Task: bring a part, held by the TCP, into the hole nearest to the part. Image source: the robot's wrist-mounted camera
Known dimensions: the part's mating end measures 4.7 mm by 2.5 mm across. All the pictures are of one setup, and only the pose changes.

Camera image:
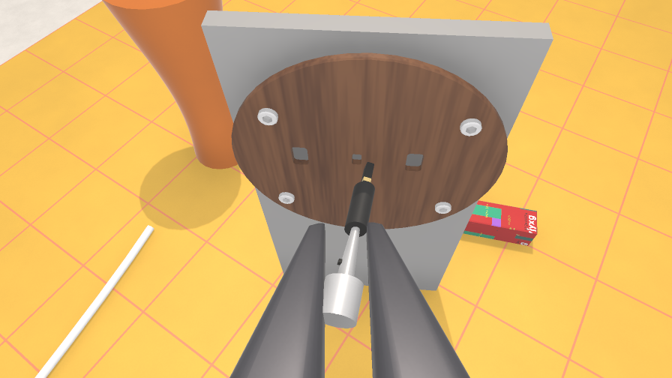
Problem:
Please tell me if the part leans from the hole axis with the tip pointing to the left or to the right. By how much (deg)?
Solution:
Right, 7°

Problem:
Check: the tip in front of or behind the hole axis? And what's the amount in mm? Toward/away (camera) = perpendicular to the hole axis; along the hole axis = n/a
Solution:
In front, 0.3 mm

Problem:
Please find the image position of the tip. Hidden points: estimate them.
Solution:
x=369, y=166

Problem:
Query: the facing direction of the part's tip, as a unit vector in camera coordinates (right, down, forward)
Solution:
[0.20, -0.82, 0.54]

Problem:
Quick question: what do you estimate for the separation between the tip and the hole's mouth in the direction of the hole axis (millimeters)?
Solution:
2.7 mm

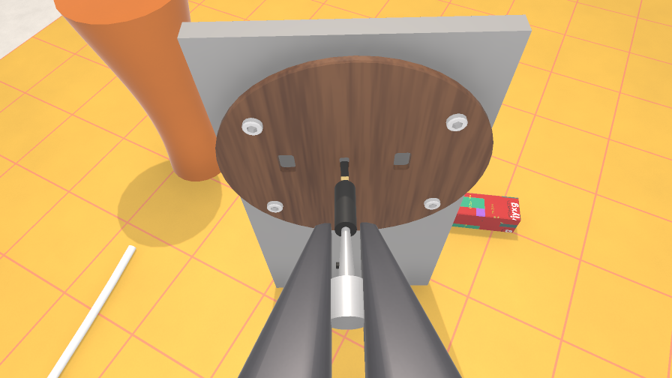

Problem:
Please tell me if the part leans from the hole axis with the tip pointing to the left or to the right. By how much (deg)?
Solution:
0°

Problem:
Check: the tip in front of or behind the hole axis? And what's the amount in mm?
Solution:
0.0 mm

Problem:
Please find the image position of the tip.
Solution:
x=344, y=165

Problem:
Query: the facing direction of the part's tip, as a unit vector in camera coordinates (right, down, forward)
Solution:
[-0.01, -0.83, 0.55]

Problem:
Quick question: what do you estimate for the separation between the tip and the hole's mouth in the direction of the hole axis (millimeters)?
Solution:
1.1 mm

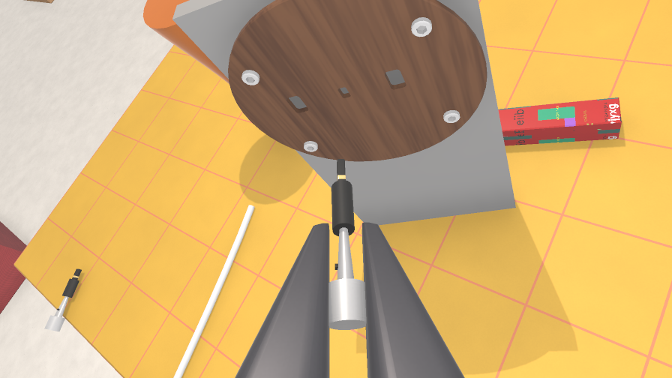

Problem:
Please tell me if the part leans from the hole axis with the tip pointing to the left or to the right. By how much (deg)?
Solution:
Left, 5°

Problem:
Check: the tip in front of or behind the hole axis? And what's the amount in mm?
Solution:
0.0 mm

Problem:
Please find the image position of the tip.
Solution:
x=340, y=163

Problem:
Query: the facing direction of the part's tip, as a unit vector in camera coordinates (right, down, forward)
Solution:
[-0.04, -0.87, 0.50]

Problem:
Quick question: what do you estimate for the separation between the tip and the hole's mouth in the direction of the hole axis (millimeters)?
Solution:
28.9 mm

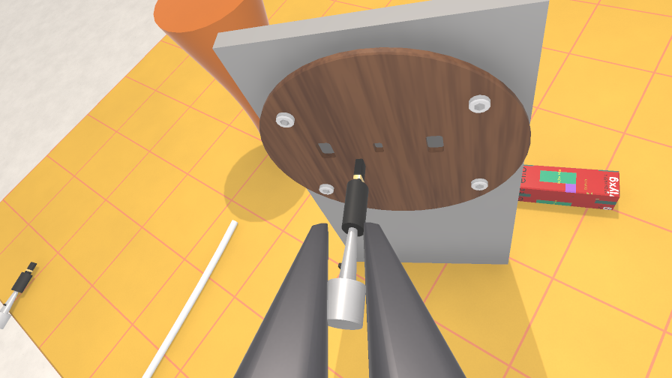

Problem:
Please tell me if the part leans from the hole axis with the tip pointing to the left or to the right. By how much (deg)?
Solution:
0°

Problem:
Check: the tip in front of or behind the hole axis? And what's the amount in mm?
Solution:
In front, 3.9 mm

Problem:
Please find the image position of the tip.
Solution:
x=360, y=162

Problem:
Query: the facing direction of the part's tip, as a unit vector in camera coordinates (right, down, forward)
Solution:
[0.12, -0.87, 0.48]

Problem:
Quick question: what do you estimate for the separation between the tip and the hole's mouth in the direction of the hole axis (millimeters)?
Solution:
9.1 mm

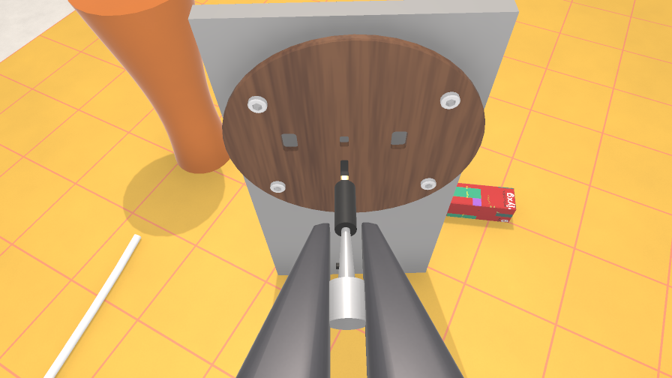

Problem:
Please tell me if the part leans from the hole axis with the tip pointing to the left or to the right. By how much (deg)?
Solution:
0°

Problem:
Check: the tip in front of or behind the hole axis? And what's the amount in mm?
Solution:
In front, 2.6 mm

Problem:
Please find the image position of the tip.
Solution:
x=344, y=164

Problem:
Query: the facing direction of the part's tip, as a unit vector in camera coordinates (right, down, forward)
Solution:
[-0.01, -0.85, 0.53]

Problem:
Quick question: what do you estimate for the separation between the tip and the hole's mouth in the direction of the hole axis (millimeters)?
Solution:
11.7 mm

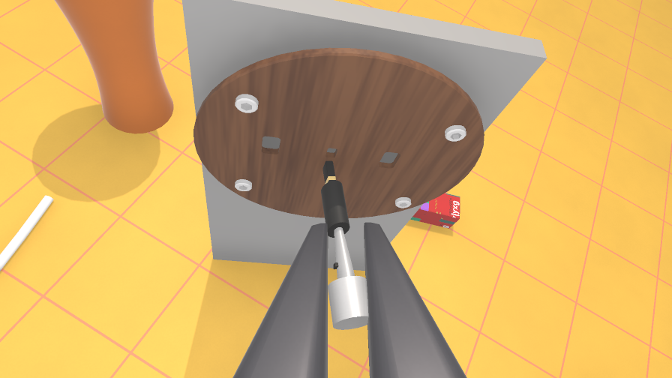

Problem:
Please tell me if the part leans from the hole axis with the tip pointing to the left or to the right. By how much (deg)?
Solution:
Left, 9°

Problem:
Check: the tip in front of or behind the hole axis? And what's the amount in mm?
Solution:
Behind, 5.8 mm

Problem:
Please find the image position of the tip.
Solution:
x=327, y=164

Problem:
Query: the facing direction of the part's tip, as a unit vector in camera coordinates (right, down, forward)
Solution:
[-0.15, -0.84, 0.52]

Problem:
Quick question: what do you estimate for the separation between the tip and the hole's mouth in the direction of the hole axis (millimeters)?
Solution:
0.7 mm

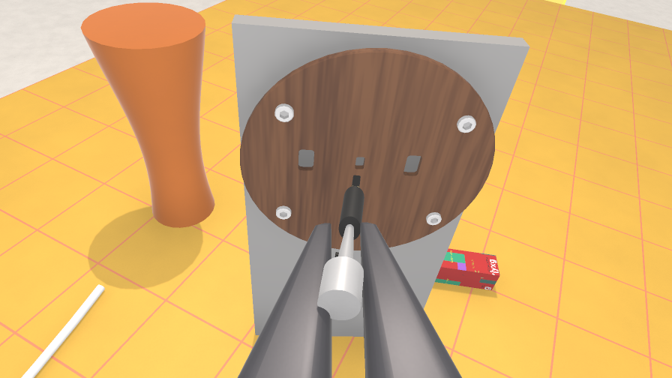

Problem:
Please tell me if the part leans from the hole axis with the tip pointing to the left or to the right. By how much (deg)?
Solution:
Right, 8°

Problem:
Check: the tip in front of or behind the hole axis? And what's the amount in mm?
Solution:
Behind, 0.7 mm

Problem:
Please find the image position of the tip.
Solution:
x=356, y=180

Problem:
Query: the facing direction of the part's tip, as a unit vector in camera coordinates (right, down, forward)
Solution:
[0.11, -0.61, 0.78]

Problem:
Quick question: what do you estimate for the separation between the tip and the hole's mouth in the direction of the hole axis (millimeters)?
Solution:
8.2 mm

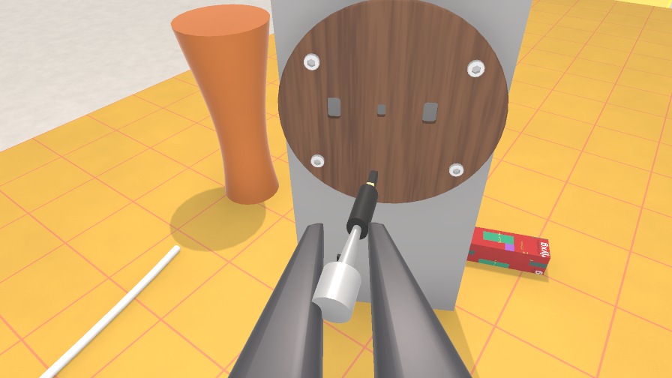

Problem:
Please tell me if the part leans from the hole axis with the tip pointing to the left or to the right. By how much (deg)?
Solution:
Right, 8°

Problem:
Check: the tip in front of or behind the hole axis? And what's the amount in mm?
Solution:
Behind, 3.9 mm

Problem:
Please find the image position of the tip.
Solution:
x=374, y=175

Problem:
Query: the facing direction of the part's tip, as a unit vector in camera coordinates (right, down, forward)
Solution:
[0.27, -0.69, 0.68]

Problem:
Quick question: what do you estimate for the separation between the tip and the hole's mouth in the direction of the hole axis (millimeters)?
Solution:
36.5 mm
